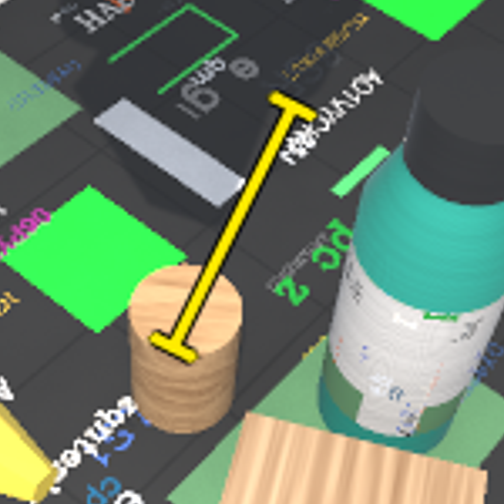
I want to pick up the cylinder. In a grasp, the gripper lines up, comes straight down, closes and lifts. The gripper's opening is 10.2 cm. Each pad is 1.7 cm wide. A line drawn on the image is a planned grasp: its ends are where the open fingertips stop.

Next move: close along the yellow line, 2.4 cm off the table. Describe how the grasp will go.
A finger hits the cylinder on the way in.
